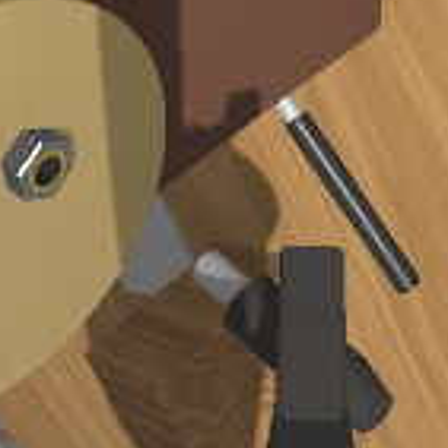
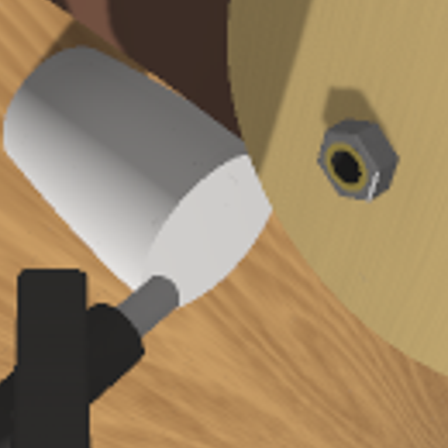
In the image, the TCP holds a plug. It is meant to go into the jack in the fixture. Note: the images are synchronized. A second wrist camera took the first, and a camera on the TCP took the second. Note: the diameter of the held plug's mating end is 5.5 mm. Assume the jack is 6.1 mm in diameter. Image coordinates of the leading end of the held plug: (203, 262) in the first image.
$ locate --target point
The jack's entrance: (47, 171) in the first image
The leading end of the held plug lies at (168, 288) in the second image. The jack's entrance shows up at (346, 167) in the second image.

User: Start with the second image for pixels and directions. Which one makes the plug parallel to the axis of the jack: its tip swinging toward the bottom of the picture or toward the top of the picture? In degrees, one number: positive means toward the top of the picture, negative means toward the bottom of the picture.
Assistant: -7

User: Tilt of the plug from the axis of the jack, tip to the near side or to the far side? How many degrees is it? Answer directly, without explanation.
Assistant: far side, 3°

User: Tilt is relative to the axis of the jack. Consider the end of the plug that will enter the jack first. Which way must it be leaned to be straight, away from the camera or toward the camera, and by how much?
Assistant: Toward the camera, 3°

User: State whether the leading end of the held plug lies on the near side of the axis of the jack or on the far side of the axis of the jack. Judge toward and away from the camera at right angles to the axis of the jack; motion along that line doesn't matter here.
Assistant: far side

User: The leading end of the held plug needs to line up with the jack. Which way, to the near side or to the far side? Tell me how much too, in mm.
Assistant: near side, 2.9 mm
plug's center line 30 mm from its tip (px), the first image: (339, 383)
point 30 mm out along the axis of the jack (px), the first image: (168, 253)
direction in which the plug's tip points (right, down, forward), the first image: [-0.67, -0.58, 0.46]
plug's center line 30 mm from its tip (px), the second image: (17, 417)
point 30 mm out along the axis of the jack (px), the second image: (211, 251)
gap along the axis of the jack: 37.6 mm
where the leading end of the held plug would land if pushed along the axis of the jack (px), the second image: (340, 179)
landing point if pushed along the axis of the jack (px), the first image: (46, 157)

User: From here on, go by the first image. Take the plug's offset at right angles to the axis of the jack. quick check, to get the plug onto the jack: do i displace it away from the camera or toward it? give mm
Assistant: away from the camera, 2.4 mm

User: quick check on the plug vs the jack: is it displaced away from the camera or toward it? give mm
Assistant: toward the camera, 2.4 mm
